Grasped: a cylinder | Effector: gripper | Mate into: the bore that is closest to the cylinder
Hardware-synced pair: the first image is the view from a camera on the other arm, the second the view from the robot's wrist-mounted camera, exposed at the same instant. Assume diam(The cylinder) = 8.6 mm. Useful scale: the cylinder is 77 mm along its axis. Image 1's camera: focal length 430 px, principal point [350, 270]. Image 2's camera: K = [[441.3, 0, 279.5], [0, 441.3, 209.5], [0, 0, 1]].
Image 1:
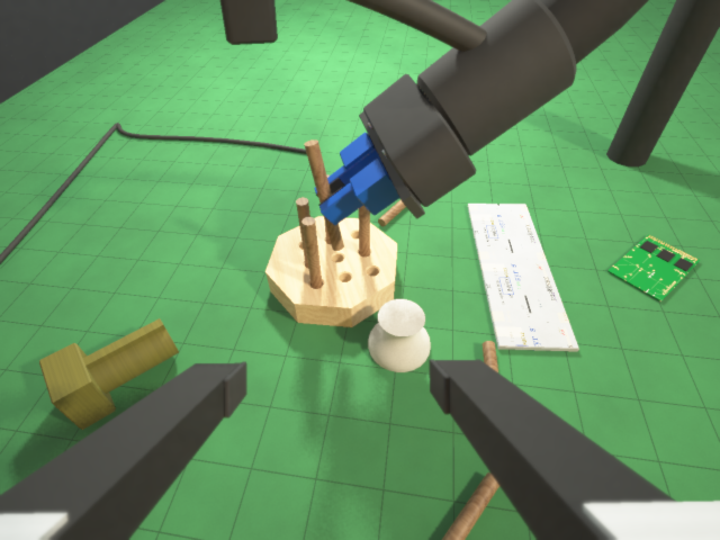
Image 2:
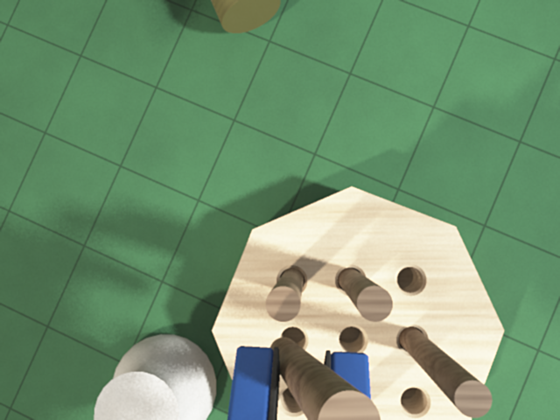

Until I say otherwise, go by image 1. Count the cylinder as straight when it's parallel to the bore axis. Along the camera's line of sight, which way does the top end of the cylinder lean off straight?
Away from the camera
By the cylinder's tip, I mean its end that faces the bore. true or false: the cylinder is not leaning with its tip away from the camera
true
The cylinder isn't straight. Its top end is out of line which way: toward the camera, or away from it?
away
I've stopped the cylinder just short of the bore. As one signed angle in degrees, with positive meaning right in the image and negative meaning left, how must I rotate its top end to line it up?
9°
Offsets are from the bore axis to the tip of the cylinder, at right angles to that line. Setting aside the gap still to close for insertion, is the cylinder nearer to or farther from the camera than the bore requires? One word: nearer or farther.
nearer
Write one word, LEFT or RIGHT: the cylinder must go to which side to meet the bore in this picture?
RIGHT
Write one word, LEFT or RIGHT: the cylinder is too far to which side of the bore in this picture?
LEFT
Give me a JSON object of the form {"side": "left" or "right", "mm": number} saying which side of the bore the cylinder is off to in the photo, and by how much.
{"side": "left", "mm": 3.6}
